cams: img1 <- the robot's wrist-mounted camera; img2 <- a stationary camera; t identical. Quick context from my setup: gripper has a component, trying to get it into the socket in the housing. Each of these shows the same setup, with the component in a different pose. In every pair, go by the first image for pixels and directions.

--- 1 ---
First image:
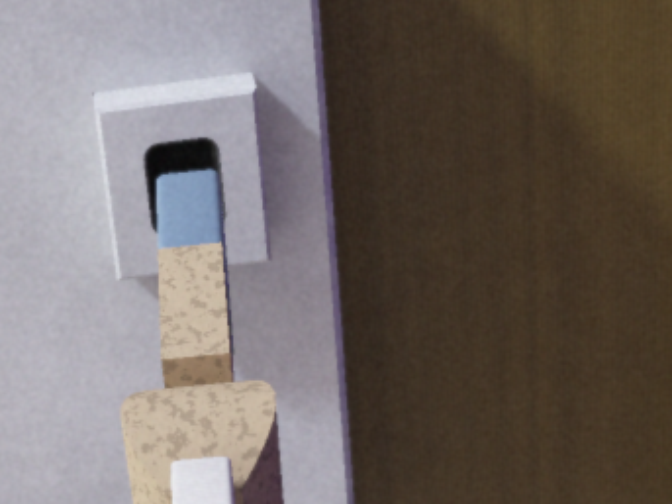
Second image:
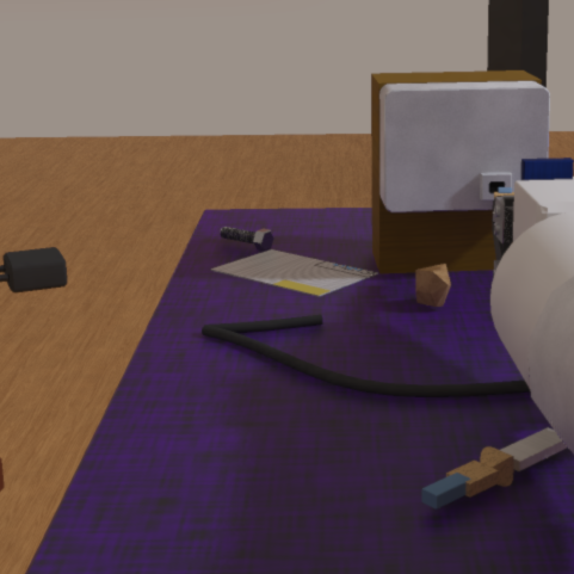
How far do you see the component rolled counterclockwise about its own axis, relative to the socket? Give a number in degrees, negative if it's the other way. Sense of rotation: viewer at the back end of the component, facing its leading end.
0
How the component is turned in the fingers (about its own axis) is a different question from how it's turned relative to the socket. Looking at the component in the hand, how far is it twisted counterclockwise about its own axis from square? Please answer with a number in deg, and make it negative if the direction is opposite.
0
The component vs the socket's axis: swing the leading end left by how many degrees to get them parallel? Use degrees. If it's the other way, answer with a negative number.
3
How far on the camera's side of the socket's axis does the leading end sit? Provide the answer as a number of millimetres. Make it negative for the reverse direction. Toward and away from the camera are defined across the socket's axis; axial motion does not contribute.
2.1

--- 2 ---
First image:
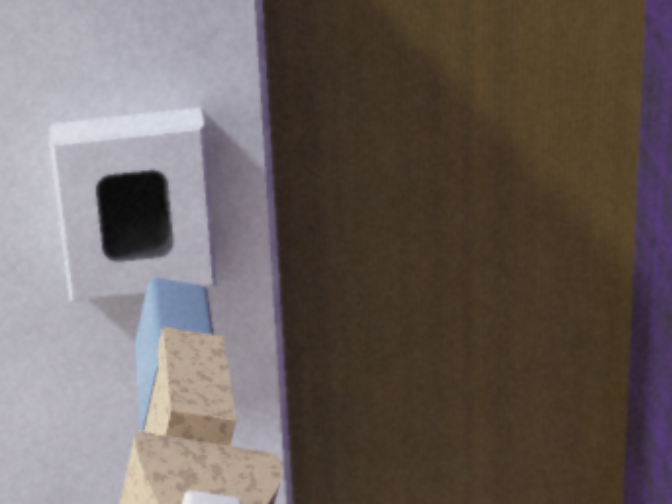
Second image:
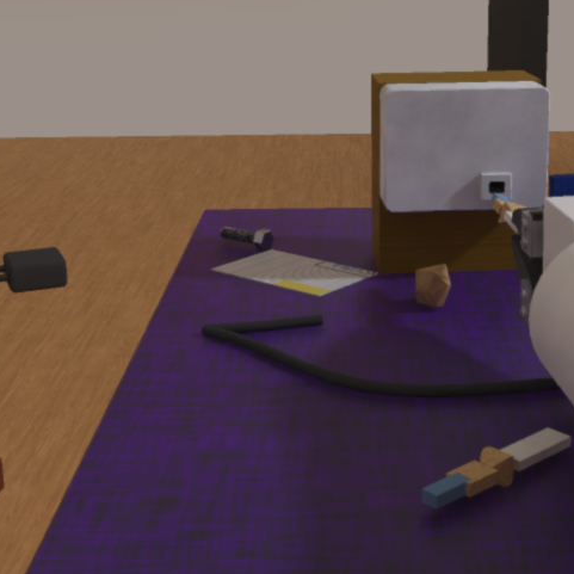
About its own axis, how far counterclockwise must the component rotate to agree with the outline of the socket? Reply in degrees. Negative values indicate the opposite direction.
17
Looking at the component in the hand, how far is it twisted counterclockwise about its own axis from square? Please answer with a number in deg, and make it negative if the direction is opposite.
-18
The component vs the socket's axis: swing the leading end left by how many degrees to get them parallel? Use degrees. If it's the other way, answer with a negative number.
0
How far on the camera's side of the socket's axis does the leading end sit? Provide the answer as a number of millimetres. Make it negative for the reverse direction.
-2.8
